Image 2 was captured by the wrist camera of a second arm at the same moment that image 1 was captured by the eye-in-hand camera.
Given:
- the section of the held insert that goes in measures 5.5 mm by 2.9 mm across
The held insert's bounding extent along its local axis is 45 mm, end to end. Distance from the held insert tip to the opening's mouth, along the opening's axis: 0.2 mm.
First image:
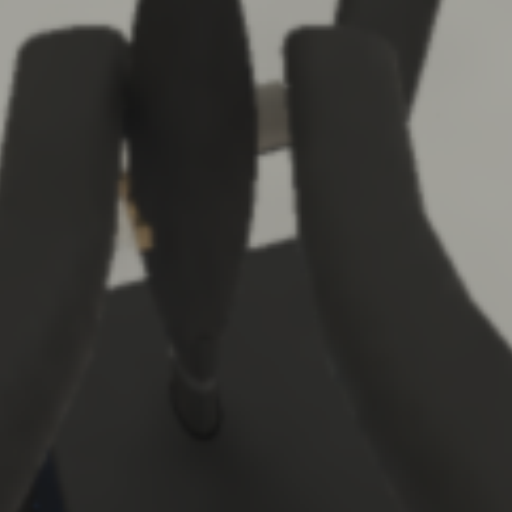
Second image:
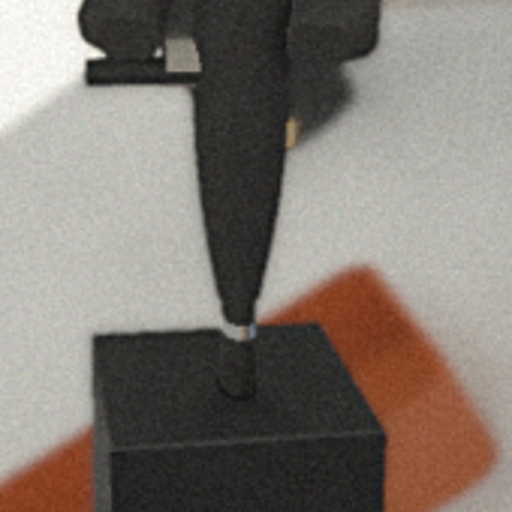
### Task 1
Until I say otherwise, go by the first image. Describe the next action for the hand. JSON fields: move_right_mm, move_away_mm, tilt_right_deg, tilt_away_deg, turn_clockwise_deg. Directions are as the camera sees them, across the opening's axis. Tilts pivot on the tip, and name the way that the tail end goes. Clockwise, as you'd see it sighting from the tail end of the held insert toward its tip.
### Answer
{"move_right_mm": 0.0, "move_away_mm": -0.1, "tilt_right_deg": 0, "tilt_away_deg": 0, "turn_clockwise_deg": 0}

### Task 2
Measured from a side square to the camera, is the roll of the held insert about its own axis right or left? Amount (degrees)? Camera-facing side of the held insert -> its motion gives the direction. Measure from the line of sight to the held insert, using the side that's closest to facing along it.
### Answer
Right, 16°

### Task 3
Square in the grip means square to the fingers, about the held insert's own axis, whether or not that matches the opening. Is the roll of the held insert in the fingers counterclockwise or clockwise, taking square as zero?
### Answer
Counterclockwise
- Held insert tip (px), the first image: [195, 397]
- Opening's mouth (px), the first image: [195, 400]
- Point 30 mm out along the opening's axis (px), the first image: [191, 109]
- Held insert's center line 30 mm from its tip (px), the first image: [191, 105]
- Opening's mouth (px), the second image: [236, 385]
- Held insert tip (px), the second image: [237, 384]
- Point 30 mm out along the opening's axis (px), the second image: [241, 27]
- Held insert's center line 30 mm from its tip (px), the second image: [242, 25]
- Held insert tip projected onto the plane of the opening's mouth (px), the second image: [237, 385]
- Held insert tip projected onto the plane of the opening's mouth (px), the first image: [195, 398]
